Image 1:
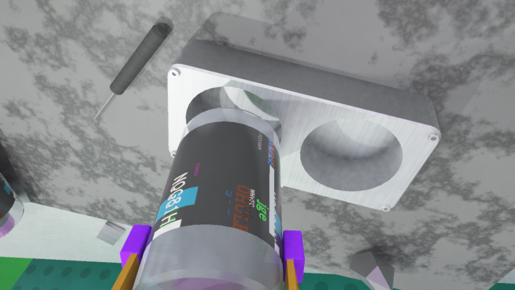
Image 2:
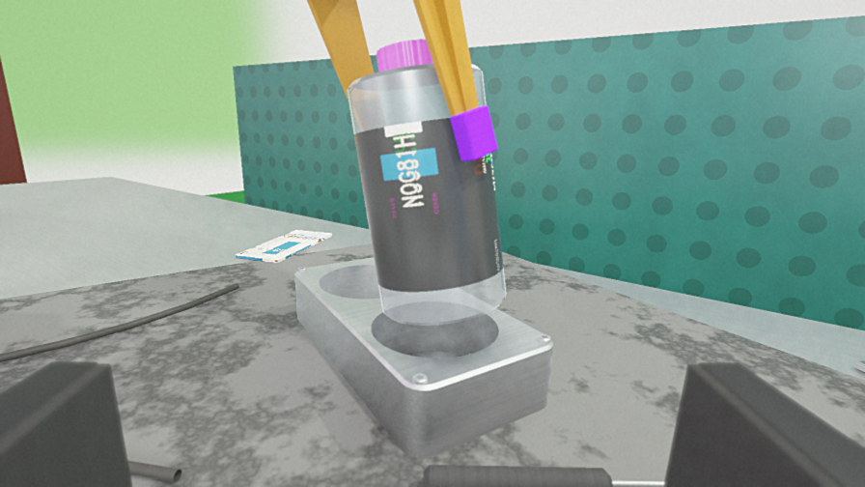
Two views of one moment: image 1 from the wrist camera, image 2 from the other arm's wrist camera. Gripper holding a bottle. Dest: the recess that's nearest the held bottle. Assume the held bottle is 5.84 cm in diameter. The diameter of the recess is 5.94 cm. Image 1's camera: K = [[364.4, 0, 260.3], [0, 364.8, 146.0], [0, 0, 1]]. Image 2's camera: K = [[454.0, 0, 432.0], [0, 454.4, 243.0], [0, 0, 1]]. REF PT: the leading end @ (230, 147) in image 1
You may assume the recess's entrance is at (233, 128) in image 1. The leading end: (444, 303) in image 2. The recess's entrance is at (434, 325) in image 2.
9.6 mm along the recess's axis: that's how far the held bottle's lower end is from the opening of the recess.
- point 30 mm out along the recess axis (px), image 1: (220, 163)
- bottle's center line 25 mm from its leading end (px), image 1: (226, 176)
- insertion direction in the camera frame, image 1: [0.18, -0.66, 0.73]
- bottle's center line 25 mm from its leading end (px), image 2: (437, 251)
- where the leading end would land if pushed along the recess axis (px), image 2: (443, 322)
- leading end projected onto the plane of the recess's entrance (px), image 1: (234, 136)
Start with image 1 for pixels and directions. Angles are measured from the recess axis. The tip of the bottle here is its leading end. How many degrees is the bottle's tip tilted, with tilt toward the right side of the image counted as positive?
-8°
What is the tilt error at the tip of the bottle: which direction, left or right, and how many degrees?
Left, 8°
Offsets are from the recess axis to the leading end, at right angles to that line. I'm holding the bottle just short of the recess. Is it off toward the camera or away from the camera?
It's off away from the camera.
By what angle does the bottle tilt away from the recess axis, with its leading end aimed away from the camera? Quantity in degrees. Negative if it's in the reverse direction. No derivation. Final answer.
+6
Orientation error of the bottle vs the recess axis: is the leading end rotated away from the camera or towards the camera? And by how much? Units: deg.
6° away
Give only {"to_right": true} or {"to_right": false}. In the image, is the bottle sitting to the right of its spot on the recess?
{"to_right": true}
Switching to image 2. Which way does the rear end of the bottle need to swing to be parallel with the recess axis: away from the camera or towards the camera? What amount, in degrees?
4° towards
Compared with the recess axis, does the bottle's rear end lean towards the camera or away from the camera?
away
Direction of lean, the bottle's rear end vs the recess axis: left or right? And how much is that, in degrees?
9° left
